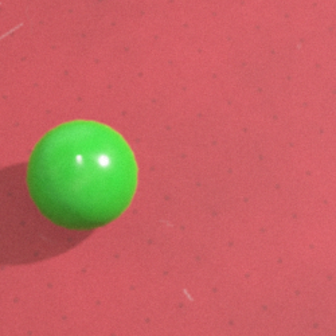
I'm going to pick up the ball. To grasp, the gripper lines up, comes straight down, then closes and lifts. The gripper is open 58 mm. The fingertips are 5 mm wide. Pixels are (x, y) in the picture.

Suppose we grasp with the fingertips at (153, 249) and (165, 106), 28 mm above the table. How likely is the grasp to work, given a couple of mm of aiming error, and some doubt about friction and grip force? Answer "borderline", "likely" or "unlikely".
unlikely
